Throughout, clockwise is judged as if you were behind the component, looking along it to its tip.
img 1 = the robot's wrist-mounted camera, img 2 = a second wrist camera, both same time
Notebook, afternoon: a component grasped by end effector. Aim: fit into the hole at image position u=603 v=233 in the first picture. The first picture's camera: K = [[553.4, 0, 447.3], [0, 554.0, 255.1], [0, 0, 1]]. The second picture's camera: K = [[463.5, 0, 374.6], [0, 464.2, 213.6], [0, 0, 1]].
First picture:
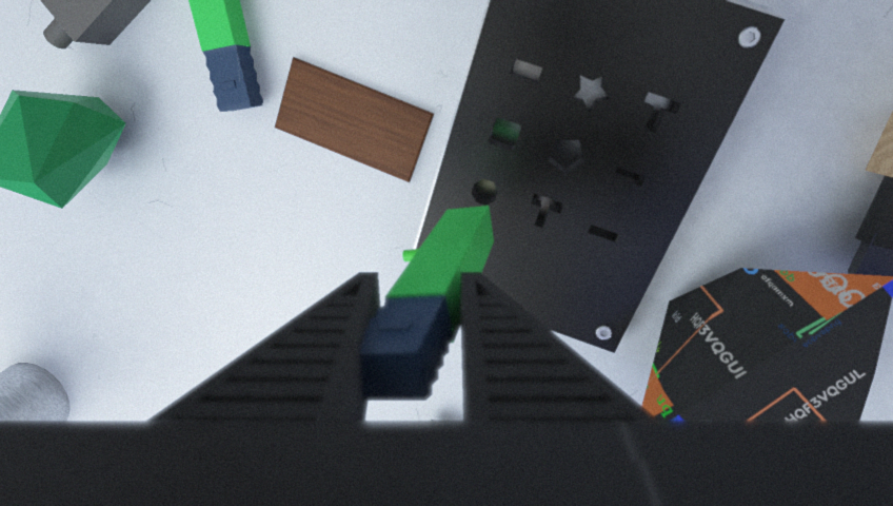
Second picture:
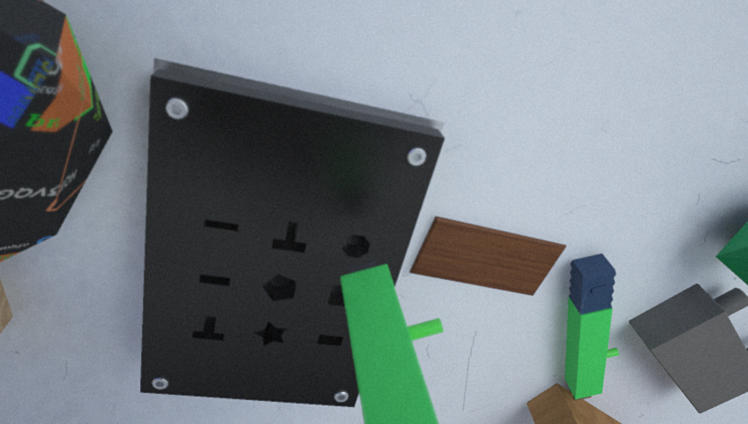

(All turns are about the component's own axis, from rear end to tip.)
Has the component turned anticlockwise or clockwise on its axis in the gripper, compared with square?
Anticlockwise

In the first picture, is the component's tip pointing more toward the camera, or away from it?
Away
